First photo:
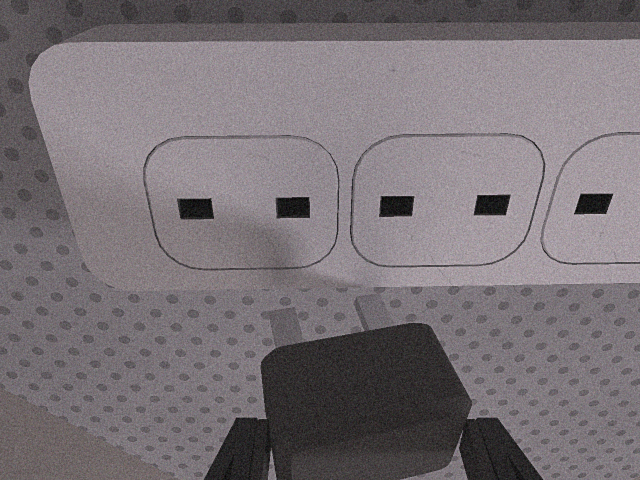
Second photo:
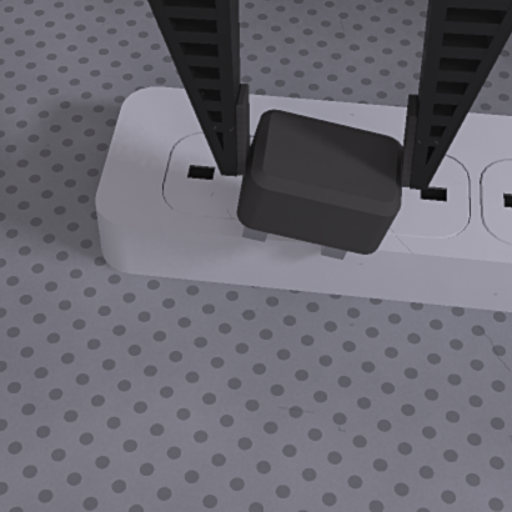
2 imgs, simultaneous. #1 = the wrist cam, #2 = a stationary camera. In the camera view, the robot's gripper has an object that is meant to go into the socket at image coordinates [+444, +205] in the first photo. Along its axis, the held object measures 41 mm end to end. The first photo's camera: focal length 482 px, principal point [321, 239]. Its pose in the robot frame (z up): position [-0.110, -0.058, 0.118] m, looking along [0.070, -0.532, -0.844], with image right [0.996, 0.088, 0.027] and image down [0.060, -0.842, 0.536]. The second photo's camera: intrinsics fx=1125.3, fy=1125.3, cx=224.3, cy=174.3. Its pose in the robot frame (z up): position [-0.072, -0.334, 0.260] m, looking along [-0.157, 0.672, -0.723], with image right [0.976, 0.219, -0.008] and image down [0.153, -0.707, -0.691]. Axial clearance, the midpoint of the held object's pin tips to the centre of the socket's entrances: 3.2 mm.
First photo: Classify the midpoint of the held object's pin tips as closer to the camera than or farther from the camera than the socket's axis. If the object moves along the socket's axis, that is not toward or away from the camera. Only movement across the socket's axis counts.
Farther

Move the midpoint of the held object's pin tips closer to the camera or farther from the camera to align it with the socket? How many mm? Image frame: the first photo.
18.7 mm closer

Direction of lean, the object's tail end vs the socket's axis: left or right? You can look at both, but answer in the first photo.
Right

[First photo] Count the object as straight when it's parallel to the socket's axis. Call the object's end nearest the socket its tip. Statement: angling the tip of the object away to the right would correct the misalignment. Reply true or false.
true

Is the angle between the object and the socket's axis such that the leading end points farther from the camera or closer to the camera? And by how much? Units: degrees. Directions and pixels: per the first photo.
9 deg closer

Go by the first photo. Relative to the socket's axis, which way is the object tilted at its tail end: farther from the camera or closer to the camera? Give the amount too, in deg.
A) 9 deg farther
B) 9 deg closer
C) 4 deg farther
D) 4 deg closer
A
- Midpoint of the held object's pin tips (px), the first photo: [325, 305]
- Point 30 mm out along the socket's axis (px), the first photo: [485, 286]
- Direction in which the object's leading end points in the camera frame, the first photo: [-0.24, -0.61, 0.76]
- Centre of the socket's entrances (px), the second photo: [395, 190]
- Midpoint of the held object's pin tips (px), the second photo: [292, 243]
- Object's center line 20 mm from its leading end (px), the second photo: [310, 203]
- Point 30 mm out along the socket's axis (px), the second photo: [406, 114]
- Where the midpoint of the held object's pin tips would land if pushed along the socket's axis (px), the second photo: [292, 250]
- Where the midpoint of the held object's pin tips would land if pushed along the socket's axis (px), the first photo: [324, 297]

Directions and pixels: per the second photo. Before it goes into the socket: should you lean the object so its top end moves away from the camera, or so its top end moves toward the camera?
away

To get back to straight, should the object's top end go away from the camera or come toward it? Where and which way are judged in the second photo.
Away
